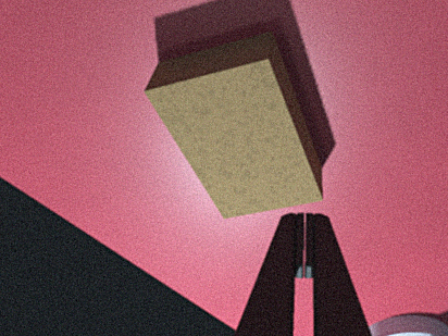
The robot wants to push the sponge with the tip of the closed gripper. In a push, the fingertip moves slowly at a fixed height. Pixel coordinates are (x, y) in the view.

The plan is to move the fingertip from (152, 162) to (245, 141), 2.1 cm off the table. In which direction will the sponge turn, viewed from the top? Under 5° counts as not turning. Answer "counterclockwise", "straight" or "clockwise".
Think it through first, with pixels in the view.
In the view, it goes mostly right.
The center of mass is at (245, 135). Projected to the push's height, it's at (244, 142).
The push's line passes through the center of mass.
Pushing right, through the center of mass, slides it with almost no turn.
Answer: straight
